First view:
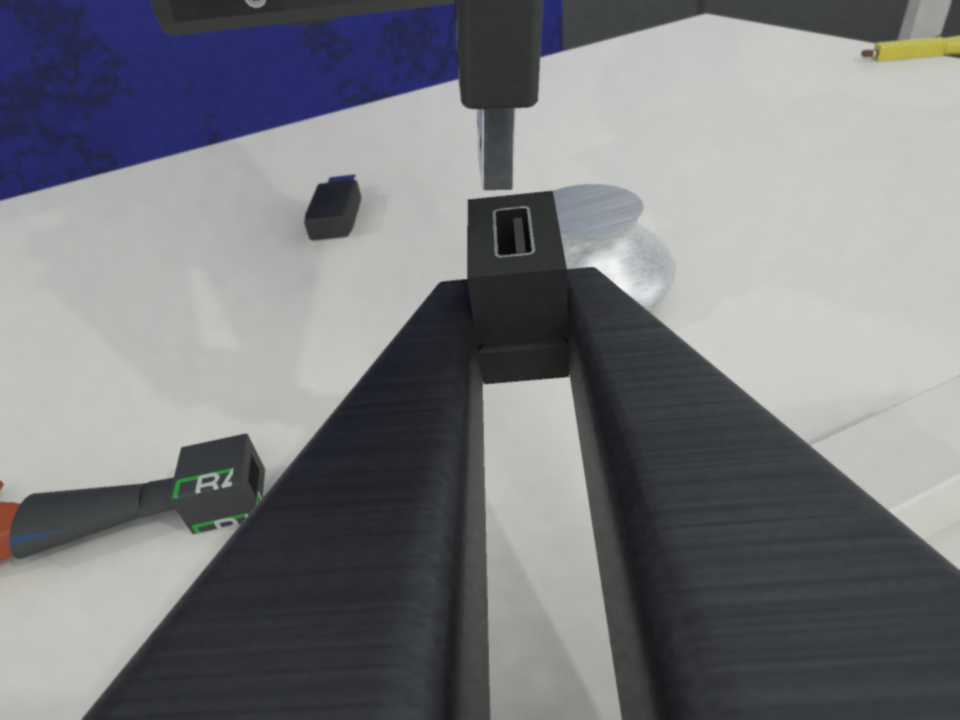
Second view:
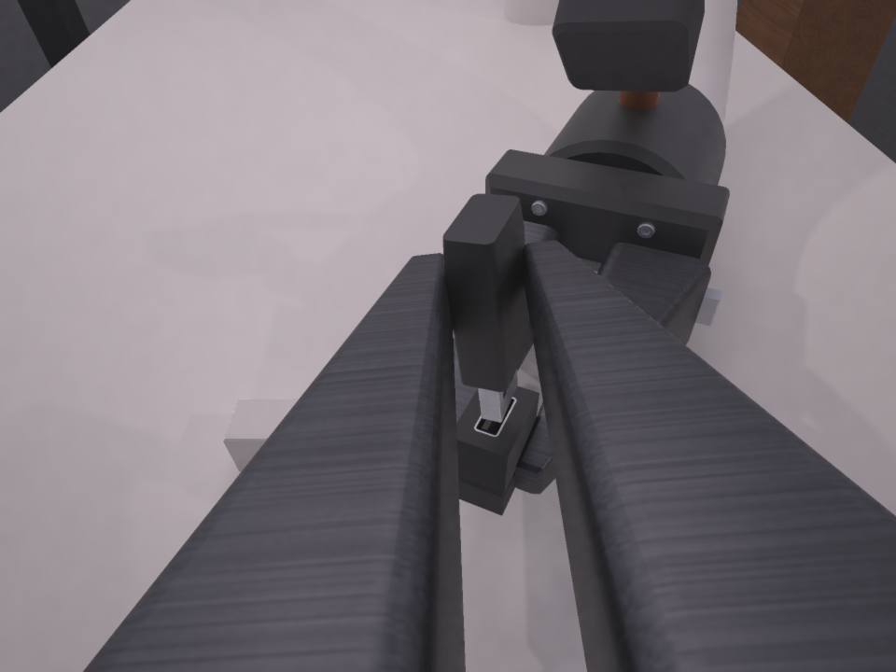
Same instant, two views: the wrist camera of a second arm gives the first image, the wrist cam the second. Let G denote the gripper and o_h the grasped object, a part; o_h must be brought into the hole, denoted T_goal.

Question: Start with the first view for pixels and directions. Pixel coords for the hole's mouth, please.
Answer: (513, 230)
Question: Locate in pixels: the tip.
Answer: (494, 172)
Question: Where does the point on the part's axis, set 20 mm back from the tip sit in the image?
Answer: (495, 21)
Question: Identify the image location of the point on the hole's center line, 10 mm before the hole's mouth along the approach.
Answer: (507, 170)
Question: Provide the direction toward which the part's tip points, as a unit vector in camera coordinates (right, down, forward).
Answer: [0.01, 0.75, 0.66]
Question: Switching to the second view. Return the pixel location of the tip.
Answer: (500, 401)
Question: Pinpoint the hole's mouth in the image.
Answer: (495, 413)
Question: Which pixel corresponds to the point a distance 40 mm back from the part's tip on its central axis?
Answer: (485, 244)
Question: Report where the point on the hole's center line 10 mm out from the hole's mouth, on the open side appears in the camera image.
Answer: (497, 382)
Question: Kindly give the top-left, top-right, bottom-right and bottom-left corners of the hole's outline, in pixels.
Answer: (495, 393), (515, 399), (496, 436), (475, 428)
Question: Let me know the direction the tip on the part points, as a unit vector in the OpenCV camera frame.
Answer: [0.12, 0.74, 0.66]
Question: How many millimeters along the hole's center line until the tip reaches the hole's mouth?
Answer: 8.1 mm
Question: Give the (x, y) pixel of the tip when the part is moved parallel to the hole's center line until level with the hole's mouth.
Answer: (498, 426)
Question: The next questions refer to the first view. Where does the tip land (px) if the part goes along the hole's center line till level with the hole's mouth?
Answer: (499, 220)
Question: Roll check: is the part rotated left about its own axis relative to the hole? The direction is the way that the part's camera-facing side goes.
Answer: No
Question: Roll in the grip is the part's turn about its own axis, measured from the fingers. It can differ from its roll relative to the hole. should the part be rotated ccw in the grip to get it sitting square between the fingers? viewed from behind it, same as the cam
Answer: yes
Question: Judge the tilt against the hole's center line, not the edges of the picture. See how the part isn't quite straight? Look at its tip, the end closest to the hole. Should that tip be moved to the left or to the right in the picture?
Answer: Right
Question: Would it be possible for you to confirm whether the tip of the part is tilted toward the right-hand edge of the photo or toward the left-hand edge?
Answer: It is tilted toward the left-hand edge.
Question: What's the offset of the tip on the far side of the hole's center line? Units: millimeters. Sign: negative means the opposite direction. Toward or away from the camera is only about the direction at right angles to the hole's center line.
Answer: 3.3
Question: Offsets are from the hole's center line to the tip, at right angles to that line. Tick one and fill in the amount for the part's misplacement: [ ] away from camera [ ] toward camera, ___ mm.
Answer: Away from camera, 3.3 mm
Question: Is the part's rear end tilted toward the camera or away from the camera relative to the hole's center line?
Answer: Away
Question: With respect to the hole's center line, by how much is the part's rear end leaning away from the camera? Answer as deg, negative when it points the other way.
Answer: 4
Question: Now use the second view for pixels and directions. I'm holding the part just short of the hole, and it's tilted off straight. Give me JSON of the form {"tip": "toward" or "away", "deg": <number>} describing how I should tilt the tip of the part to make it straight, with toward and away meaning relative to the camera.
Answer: {"tip": "toward", "deg": 2}
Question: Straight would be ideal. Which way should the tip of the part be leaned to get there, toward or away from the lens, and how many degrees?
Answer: Toward the lens, 2°
